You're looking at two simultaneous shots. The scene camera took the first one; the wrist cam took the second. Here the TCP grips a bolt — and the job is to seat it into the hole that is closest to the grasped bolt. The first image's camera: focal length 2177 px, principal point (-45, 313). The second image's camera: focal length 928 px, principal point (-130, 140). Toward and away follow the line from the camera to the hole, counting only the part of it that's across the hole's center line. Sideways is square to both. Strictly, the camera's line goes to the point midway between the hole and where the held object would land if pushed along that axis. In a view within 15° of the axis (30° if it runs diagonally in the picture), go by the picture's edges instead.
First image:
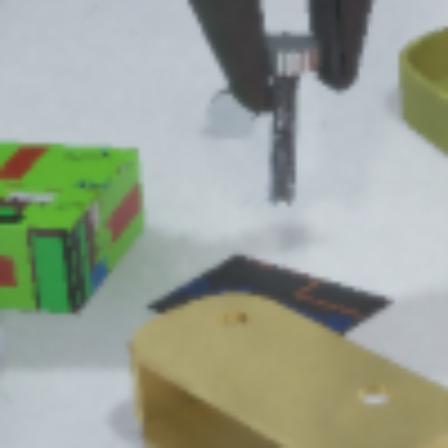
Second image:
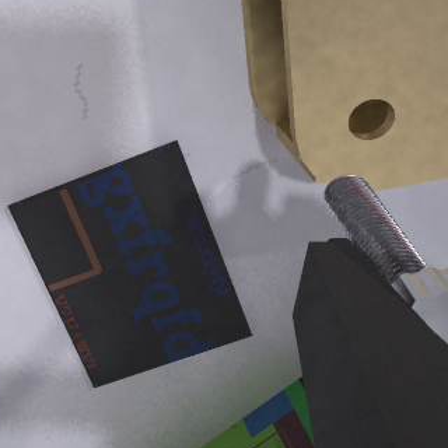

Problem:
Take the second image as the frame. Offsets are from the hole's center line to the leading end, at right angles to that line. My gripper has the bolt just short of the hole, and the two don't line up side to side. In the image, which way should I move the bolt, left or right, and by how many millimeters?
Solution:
Right, 10 mm
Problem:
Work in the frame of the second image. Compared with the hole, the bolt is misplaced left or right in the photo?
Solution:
Left
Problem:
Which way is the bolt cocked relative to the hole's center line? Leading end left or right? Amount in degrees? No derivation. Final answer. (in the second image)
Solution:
Right, 3.9°
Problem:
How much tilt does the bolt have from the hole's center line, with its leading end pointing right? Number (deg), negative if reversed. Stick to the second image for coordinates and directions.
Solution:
+3.9
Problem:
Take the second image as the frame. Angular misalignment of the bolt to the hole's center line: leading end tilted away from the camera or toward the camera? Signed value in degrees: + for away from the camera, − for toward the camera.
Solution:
+4.7
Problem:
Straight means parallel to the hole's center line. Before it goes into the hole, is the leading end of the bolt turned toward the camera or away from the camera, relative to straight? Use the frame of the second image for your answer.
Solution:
away
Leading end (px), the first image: (280, 201)
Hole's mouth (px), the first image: (232, 319)
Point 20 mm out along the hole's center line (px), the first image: (225, 237)
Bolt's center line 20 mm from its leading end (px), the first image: (284, 114)
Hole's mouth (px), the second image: (371, 119)
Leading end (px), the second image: (346, 192)
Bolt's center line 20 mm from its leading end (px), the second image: (396, 268)
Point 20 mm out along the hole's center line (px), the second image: (433, 175)
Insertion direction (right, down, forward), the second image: [0.06, -0.41, 0.91]
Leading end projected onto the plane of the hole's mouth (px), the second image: (284, 122)
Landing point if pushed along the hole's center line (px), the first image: (287, 302)
